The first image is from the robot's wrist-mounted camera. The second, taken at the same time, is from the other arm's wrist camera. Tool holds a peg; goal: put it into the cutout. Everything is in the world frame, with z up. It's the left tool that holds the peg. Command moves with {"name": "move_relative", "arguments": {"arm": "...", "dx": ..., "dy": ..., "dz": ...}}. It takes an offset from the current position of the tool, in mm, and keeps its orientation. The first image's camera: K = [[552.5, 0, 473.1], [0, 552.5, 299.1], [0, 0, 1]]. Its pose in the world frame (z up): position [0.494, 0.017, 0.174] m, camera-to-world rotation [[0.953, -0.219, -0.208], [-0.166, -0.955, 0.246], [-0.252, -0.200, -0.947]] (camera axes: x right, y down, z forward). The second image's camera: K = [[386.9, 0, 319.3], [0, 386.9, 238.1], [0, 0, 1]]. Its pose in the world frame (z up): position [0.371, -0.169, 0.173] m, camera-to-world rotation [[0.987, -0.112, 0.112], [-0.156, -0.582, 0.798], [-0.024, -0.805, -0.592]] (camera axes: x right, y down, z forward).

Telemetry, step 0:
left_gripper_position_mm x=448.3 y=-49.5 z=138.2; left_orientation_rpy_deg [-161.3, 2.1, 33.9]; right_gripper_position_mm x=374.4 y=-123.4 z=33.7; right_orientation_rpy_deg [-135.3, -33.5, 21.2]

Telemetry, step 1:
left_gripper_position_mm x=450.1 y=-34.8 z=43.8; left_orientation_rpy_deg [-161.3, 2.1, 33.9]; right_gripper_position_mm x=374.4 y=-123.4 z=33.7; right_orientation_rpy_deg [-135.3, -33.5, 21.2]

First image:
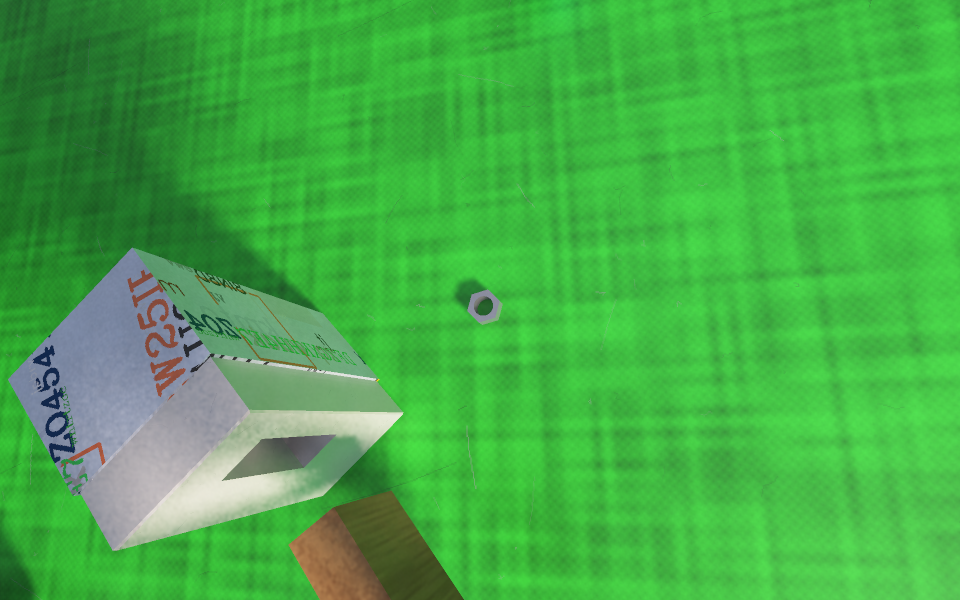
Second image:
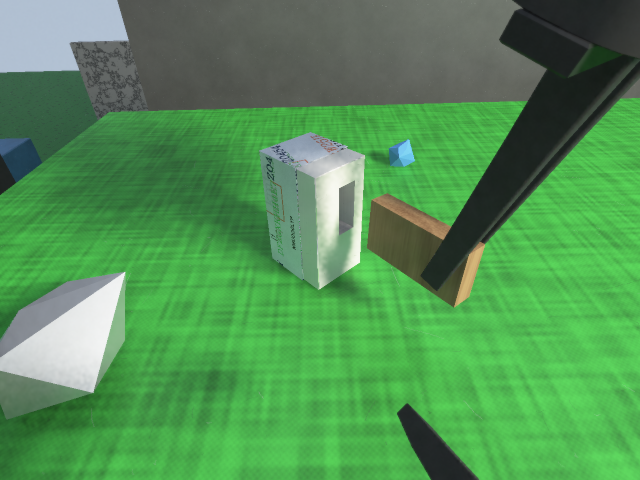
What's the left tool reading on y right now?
-34.8 mm
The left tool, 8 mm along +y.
{"name": "move_relative", "arguments": {"arm": "left", "dx": 0.0, "dy": 8.0, "dz": 0.0}}
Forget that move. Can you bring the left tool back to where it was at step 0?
{"name": "move_relative", "arguments": {"arm": "left", "dx": -1.8, "dy": -14.7, "dz": 94.4}}
